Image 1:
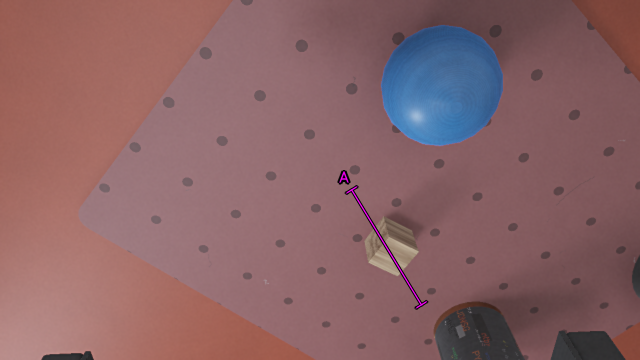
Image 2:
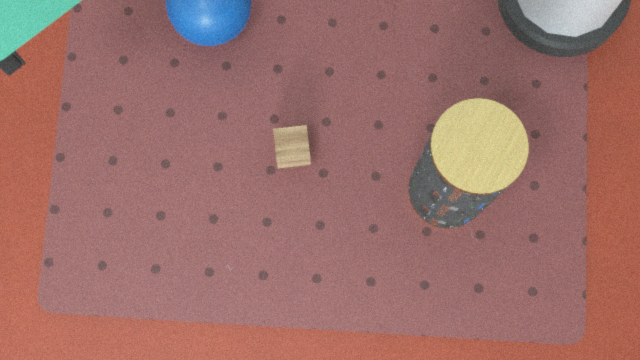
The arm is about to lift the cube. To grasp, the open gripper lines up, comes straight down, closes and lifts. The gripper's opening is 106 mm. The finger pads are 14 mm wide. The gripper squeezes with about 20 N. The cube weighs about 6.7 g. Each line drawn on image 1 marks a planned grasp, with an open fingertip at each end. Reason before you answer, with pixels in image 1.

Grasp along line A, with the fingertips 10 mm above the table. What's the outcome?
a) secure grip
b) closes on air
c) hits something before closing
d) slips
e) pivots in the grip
Open fingertips: [351, 189] and [421, 304]
Way in: clear.
The fingers overlap it by 12 mm from their tips.
Width at the pads: 30 mm
Once gripped, the pads press on it head-on.
Weight: about 6.7 g
Center of mass: [390, 246], 3 mm horizontally from the middle of where it's gripped
The pads can hold that.
Answer: a
